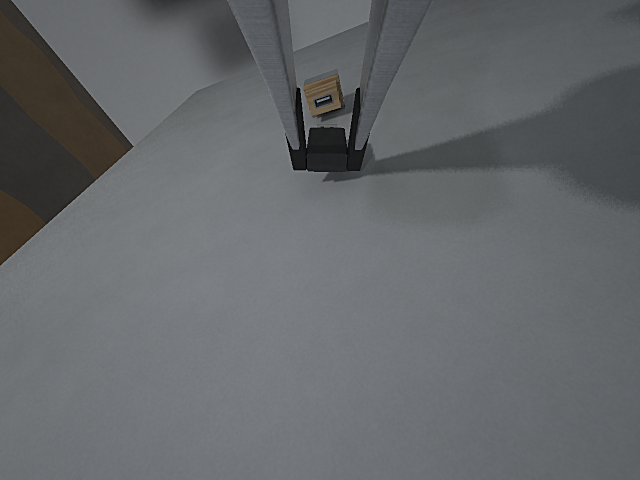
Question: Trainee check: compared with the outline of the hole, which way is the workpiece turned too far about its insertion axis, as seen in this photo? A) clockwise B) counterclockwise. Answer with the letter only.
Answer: A
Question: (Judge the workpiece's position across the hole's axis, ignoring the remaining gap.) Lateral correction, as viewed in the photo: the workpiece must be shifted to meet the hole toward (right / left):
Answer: Left
